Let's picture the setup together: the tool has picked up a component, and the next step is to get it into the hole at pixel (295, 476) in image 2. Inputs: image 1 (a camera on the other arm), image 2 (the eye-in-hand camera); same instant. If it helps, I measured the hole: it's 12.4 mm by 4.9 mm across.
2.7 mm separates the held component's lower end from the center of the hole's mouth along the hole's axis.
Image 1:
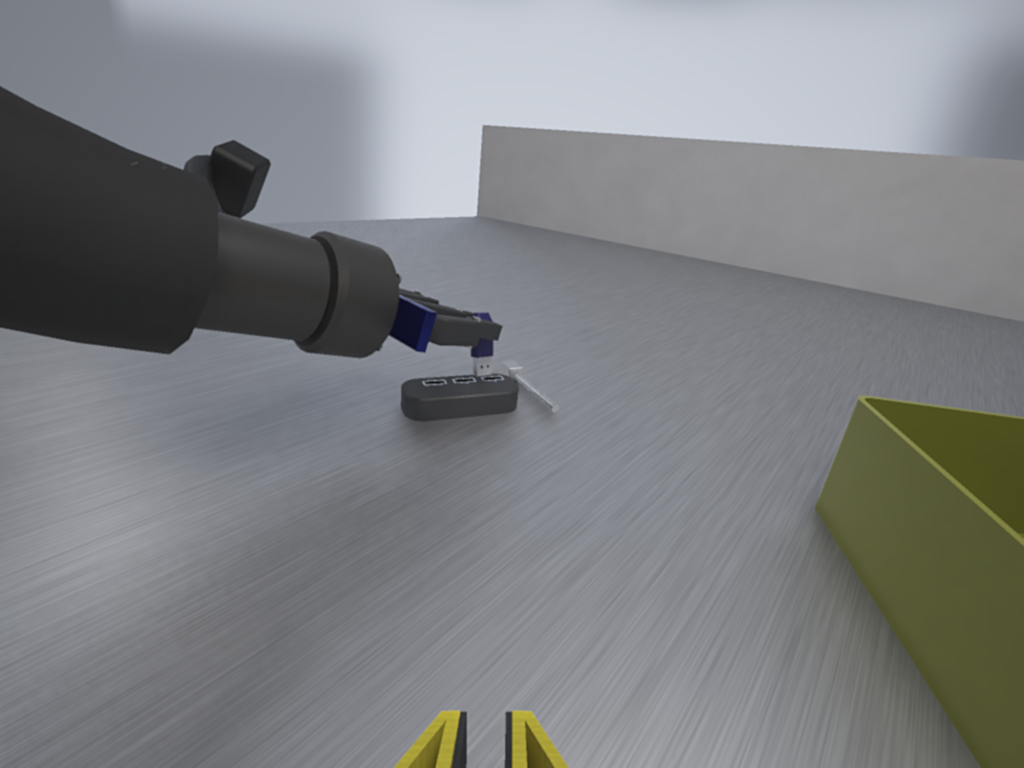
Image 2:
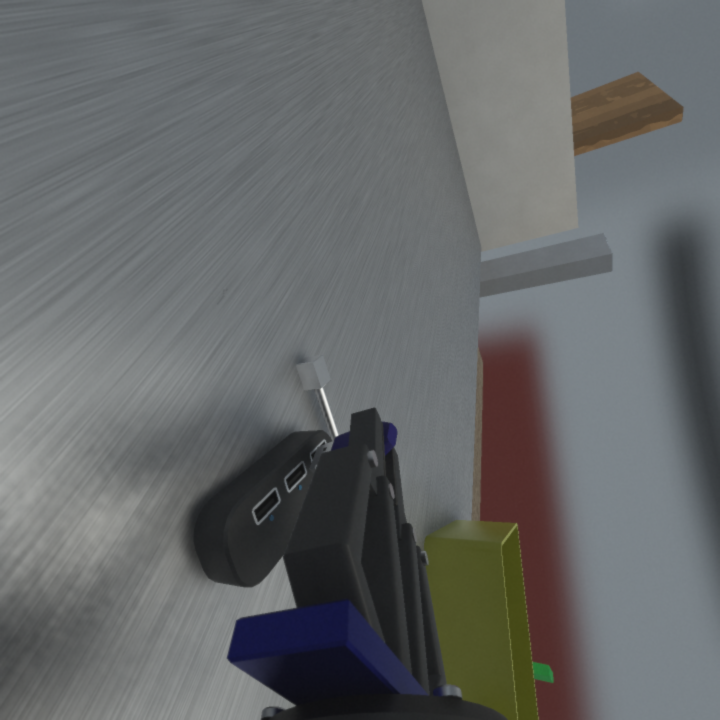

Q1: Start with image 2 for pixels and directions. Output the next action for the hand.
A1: Tilt the component's tail end 13 degrees toward the bottom of the picture and 8 degrees away from the viewer, pivoting on its leading end. Roll it 22 degrees clockwise, as seen from its tail end. Shift the component 6 mm toward the bottom of the picture and 10 mm toward the viewer. Then slide it straight in.
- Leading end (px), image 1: (482, 375)
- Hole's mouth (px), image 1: (464, 380)
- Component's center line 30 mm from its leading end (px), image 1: (481, 327)
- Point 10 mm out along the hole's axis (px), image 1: (465, 365)
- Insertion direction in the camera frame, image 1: [-0.09, 0.91, 0.40]
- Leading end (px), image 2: (316, 460)
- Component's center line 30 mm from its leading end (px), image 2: (372, 441)
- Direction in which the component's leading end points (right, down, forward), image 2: [-0.79, 0.38, 0.47]
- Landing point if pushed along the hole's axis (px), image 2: (311, 460)
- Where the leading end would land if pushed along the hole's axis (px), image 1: (482, 379)
